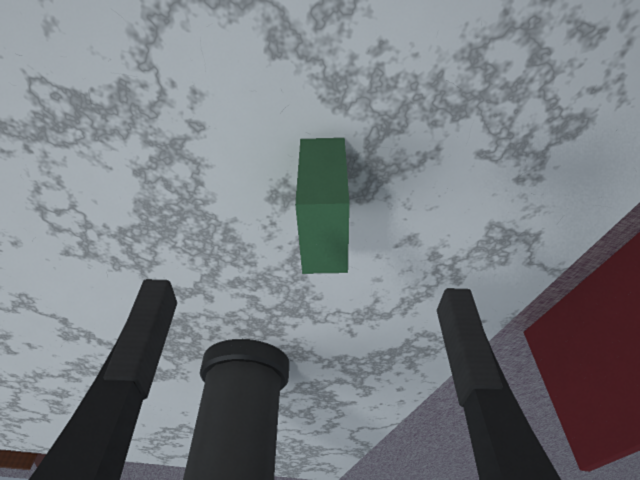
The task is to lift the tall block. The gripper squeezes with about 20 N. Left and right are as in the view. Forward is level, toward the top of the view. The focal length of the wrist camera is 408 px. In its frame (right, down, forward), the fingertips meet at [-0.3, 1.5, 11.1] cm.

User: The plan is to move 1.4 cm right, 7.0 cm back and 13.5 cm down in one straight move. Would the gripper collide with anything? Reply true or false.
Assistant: false

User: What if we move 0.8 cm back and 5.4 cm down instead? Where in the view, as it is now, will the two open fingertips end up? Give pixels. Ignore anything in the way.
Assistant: [217, 193] and [406, 199]

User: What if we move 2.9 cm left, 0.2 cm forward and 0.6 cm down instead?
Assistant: [73, 269] and [332, 277]

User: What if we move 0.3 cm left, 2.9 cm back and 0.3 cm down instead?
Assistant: [191, 340] and [411, 346]

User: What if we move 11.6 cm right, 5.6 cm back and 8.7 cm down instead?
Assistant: [470, 228] and [606, 233]
